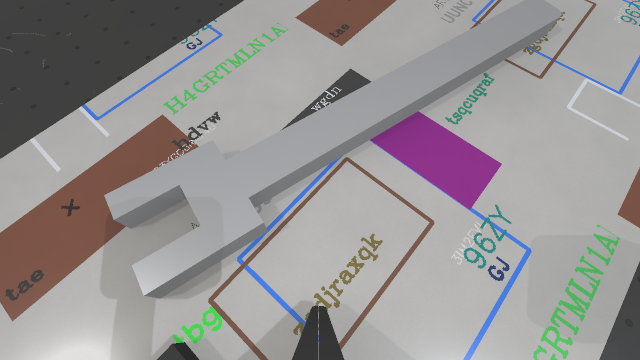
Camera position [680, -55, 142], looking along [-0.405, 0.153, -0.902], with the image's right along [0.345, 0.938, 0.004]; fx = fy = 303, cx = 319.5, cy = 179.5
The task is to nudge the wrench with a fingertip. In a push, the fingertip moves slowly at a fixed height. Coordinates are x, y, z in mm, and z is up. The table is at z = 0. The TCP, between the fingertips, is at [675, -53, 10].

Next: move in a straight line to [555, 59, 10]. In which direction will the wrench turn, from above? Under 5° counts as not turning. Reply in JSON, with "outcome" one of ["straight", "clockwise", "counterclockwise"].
{"outcome": "counterclockwise"}

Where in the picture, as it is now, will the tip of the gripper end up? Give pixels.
[422, 43]

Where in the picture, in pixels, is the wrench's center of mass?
[360, 116]

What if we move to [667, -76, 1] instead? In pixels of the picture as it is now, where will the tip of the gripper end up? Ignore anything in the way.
[262, 311]
